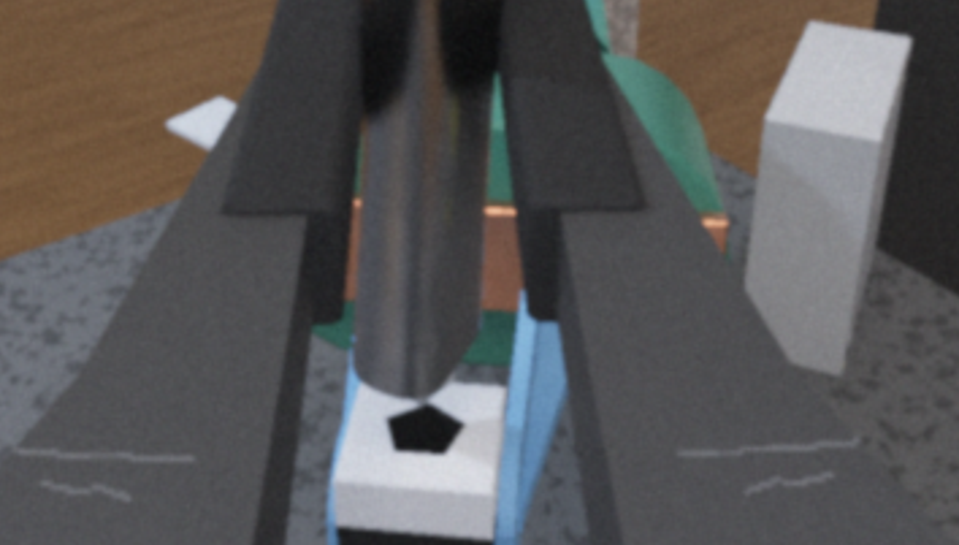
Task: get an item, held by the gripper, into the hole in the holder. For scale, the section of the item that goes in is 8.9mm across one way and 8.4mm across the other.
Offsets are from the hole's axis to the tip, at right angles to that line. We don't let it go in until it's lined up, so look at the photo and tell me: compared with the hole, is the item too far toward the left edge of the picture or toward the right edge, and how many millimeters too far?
Toward the left edge, 0.9 mm
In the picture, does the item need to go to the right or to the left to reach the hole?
It needs to go to the right.
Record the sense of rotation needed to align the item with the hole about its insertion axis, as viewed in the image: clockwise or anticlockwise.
anticlockwise
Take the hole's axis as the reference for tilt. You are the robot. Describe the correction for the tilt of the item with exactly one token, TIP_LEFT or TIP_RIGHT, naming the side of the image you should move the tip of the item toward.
TIP_RIGHT
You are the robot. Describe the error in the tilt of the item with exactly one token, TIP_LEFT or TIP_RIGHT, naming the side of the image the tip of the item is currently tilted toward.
TIP_LEFT
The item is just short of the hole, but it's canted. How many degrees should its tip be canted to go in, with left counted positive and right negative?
-3°
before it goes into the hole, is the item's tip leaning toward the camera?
no
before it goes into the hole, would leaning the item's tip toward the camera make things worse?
no
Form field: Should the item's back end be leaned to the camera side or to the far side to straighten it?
The back end should be leaned 9° to the far side.
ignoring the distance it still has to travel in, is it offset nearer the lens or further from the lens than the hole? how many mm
further from the lens, 2.5 mm
